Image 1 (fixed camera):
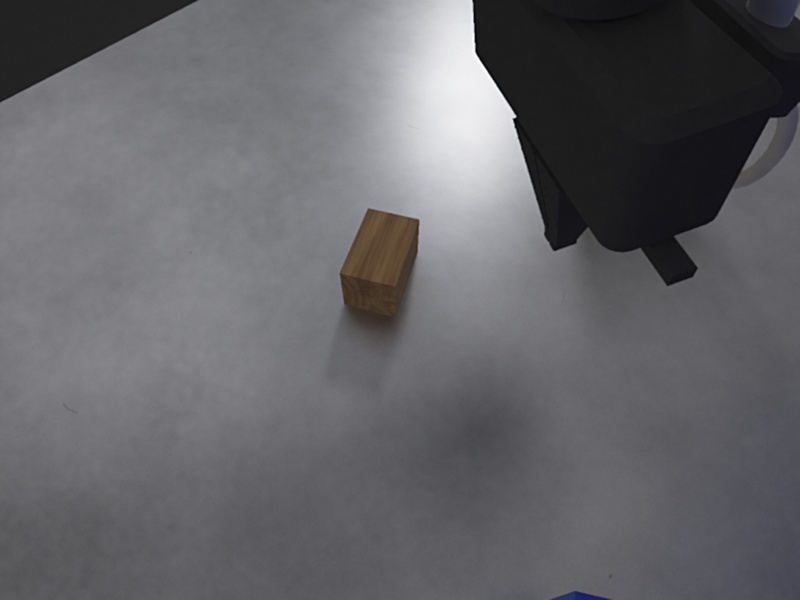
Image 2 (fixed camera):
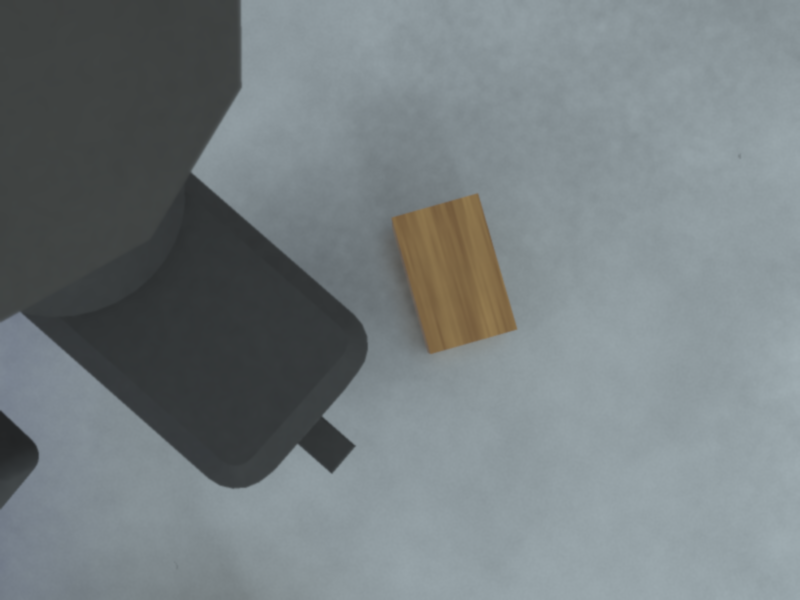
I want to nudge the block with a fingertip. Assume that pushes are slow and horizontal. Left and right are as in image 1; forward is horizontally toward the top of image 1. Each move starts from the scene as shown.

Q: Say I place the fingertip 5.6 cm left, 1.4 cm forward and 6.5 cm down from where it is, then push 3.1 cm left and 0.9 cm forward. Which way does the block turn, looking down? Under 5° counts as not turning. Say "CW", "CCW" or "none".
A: CW

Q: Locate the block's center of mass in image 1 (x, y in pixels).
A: (381, 262)

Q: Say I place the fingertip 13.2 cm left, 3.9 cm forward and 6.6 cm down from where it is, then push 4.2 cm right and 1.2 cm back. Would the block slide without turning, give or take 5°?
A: No.

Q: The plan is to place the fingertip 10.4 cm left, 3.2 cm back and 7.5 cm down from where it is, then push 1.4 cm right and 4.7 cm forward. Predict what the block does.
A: It slides along with almost no turn.

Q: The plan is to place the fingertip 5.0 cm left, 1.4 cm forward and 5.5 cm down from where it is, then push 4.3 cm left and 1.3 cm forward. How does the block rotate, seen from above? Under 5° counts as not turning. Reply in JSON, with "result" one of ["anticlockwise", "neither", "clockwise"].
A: {"result": "clockwise"}
